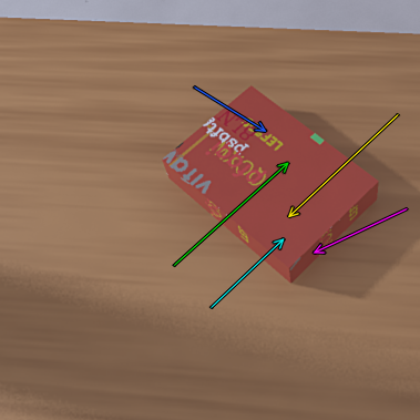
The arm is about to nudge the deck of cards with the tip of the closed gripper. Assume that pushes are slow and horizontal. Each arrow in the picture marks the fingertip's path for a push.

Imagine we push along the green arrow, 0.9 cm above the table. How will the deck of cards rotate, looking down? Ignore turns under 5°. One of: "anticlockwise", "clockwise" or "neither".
neither
